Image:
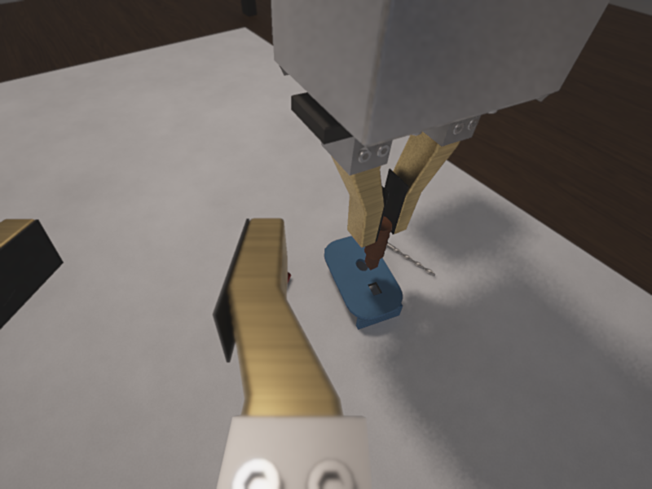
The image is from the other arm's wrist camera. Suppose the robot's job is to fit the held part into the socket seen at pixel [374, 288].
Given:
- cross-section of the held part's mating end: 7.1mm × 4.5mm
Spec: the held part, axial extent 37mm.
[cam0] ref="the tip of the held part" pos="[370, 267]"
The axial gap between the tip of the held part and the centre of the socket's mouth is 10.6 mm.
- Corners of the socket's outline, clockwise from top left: [368, 284], [376, 282], [381, 292], [373, 295]
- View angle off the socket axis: 34.0°
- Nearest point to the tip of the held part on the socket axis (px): [377, 278]

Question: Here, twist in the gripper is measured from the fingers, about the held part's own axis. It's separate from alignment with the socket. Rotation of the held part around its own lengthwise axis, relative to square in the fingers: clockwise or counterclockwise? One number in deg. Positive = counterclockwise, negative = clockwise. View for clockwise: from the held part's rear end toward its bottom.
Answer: 0.0

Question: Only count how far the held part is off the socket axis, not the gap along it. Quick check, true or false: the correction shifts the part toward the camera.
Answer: True

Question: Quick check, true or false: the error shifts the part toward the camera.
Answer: False

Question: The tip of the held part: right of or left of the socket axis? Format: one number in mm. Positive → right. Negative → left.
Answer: -5.3
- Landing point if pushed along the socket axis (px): [368, 277]
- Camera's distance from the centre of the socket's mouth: 21.5 cm

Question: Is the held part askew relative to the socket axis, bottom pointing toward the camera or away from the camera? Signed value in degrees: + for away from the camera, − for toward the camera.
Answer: -1.6
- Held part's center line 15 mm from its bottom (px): [374, 250]
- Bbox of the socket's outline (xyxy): [368, 282, 381, 295]
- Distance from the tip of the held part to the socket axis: 8.7 mm
